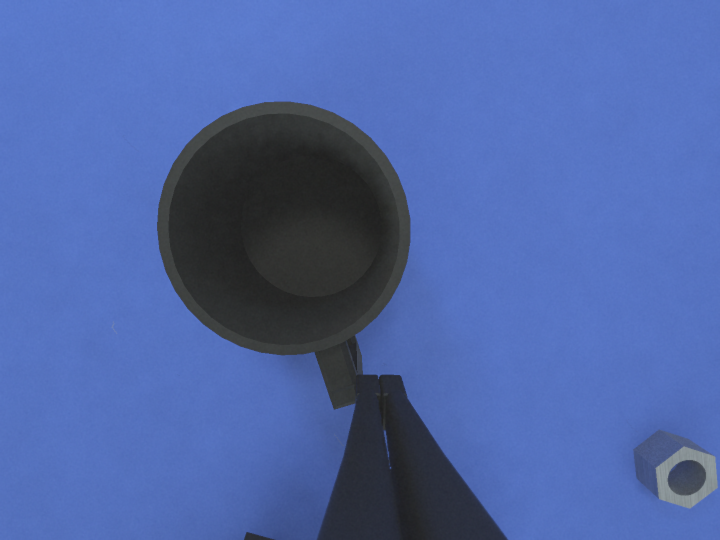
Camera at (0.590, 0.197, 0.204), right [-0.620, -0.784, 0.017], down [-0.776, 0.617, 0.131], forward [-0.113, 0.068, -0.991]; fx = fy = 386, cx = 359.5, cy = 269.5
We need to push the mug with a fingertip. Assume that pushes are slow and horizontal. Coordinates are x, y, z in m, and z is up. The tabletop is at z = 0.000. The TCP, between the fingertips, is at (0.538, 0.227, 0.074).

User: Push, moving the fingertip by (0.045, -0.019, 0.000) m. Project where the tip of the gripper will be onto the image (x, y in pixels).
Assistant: (340, 258)

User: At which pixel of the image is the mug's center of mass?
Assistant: (308, 242)

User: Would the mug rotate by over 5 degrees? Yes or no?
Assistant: Yes

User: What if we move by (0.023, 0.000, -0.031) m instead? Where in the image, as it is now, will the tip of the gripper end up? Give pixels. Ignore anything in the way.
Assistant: (340, 319)

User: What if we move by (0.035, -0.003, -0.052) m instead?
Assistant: (331, 285)
